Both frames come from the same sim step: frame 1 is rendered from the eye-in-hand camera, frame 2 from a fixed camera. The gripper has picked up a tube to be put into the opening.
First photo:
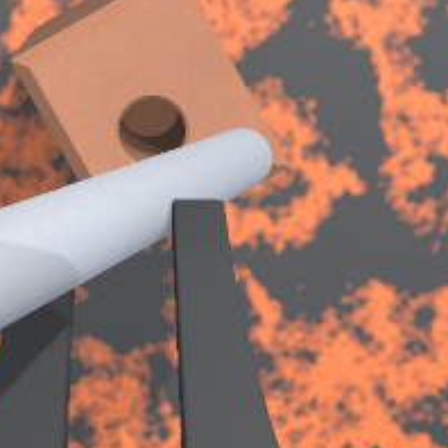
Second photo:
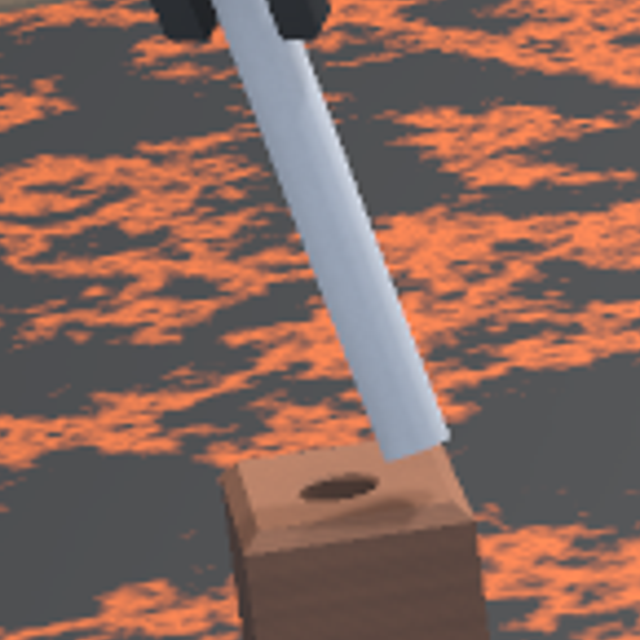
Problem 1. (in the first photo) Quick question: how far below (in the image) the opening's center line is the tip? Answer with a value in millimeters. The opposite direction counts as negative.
+2.2

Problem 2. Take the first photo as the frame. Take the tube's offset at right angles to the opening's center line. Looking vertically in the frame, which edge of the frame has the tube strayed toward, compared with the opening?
The bottom edge

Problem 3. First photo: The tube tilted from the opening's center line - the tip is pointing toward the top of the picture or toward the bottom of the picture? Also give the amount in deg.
down, 5°

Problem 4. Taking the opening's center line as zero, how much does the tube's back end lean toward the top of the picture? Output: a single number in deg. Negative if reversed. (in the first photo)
+5

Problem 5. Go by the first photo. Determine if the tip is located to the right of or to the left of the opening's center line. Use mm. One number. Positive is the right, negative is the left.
+10.5

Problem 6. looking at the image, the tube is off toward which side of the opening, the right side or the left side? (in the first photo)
the right side

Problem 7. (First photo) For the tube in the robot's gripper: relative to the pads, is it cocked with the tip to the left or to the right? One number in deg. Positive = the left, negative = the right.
-17
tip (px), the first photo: (242, 158)
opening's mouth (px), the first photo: (151, 132)
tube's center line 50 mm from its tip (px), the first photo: (113, 215)
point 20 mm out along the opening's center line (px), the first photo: (155, 162)
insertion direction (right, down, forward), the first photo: [0.00, -0.08, 1.00]
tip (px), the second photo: (417, 449)
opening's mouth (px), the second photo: (336, 487)
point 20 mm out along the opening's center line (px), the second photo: (312, 298)
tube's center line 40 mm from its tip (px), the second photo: (276, 74)
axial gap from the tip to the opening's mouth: 4.9 mm
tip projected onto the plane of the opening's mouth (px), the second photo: (423, 495)
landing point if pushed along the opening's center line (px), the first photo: (239, 150)
